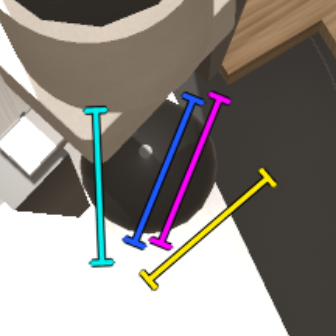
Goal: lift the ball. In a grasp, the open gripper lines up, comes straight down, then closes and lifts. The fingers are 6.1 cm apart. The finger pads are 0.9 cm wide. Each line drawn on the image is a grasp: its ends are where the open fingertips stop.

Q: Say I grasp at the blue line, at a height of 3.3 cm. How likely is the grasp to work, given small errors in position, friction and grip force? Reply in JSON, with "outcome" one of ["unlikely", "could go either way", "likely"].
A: {"outcome": "likely"}
